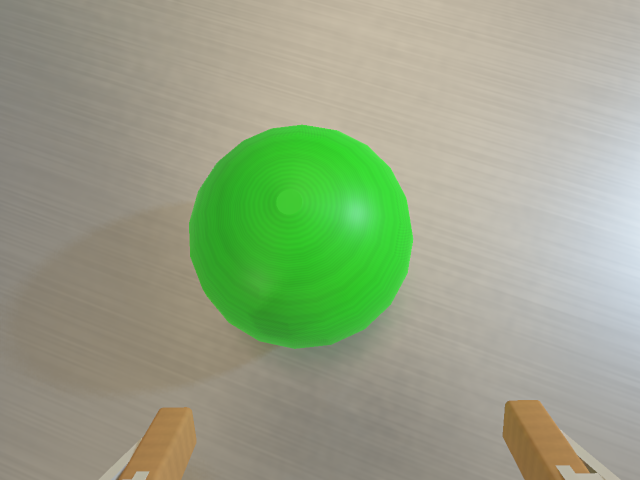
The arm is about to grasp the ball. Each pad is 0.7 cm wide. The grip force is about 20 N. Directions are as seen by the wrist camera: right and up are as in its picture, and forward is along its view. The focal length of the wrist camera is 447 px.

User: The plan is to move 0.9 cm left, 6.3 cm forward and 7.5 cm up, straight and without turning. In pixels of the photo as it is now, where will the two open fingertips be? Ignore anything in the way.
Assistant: (217, 147) and (404, 138)

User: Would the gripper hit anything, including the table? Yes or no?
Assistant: Yes
